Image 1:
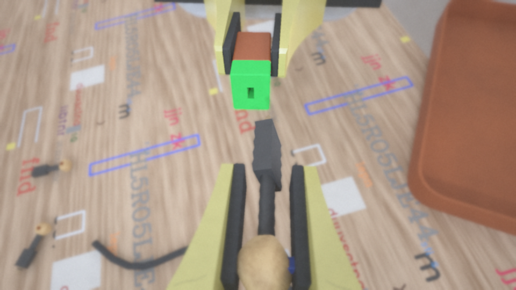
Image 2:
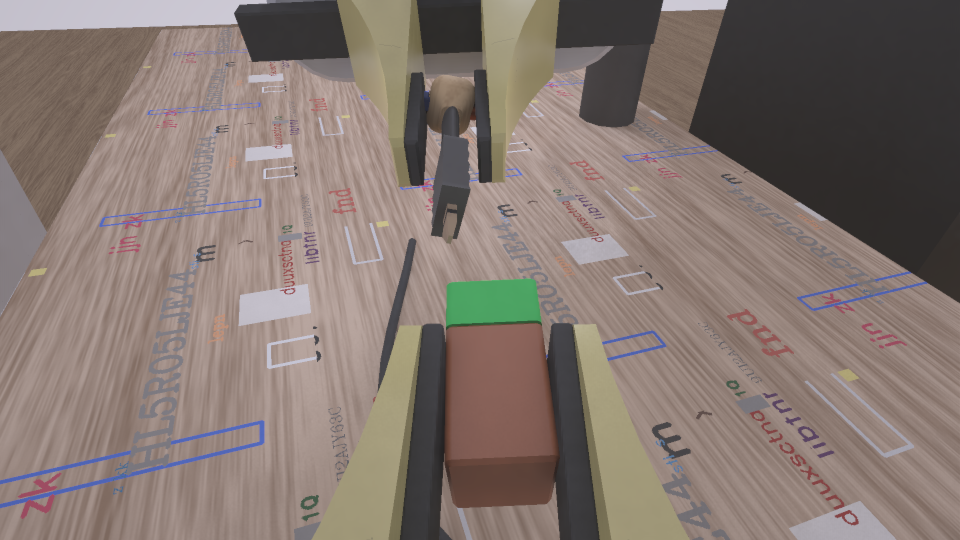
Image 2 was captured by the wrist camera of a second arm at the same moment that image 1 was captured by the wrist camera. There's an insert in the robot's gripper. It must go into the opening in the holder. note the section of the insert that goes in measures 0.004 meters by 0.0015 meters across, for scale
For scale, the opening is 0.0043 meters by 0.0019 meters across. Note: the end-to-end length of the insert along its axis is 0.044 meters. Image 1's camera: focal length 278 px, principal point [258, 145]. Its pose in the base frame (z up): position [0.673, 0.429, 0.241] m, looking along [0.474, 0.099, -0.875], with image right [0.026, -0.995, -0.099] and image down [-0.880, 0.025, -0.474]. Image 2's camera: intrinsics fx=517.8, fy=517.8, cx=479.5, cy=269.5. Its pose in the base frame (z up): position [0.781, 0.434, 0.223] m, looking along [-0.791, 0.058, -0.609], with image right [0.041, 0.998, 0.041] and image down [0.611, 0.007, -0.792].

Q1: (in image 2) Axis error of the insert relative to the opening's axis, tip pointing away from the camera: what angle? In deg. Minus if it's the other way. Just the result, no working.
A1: -1

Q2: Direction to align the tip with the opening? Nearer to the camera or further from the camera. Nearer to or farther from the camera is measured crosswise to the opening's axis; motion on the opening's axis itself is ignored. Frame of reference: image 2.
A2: further

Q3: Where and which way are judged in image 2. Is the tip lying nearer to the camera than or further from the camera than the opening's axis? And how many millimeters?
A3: nearer, 2.1 mm

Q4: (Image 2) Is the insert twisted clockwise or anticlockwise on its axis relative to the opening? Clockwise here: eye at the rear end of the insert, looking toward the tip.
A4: anticlockwise

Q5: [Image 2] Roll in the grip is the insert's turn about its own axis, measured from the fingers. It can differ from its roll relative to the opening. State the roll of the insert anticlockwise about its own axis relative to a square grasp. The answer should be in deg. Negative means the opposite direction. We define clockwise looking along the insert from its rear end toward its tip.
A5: +15

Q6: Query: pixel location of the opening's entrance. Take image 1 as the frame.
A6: [250, 93]

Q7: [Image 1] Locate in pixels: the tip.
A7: [269, 117]

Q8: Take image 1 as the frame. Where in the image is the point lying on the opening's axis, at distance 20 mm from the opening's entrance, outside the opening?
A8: [246, 144]

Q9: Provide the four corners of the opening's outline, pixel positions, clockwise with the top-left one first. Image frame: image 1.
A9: [247, 87], [253, 88], [254, 99], [247, 98]

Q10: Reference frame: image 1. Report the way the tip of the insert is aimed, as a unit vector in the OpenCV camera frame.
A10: [0.04, -0.78, 0.62]

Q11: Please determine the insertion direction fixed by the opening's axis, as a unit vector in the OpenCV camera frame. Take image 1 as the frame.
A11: [0.04, -0.78, 0.63]

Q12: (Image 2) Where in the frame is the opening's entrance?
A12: [491, 311]

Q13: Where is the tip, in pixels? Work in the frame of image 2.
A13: [449, 239]

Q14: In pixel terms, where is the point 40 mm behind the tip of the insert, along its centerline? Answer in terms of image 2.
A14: [450, 102]

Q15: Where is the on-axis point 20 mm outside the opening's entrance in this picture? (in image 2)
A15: [486, 214]

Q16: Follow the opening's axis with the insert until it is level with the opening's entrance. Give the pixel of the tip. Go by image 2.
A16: [449, 303]

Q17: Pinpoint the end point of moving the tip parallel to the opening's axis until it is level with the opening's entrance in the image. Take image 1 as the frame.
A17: [269, 88]
